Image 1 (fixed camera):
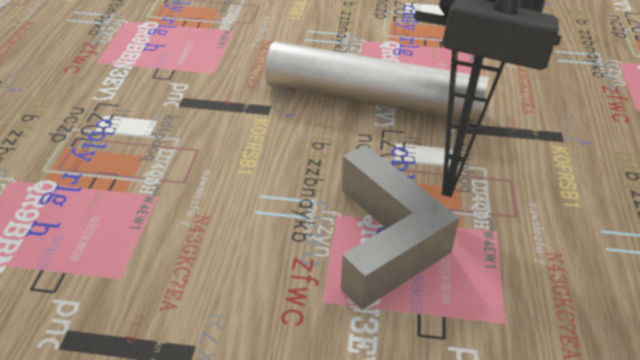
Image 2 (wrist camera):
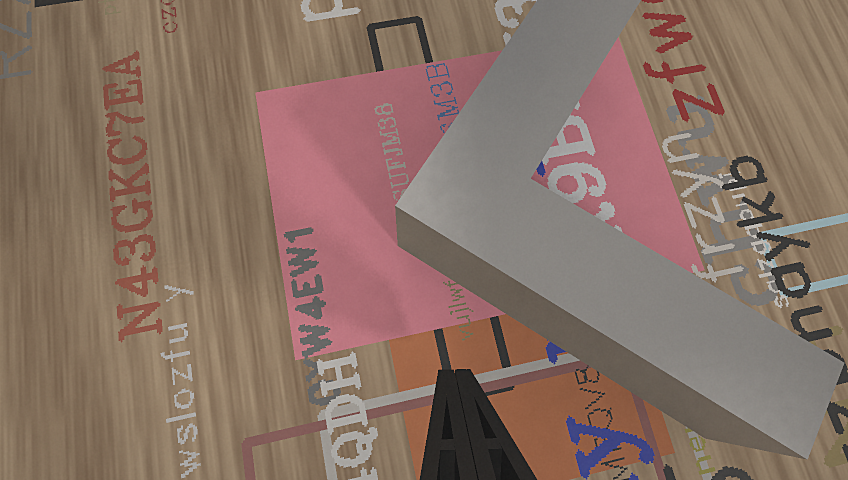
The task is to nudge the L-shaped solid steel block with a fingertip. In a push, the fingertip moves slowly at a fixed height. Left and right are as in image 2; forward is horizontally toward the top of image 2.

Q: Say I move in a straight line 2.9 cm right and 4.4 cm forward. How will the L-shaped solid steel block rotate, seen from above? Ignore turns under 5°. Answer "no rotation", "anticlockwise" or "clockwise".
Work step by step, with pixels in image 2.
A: The push goes from (453, 386) to (569, 198).
In image 2, it goes mostly up.
The center of mass is at (564, 211).
The push's line passes through the center of mass.
Pushing up, through the center of mass, slides it with almost no turn.
Answer: no rotation

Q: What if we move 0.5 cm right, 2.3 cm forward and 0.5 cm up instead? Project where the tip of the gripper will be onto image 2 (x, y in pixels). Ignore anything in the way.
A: (475, 280)

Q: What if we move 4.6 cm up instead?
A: (486, 393)
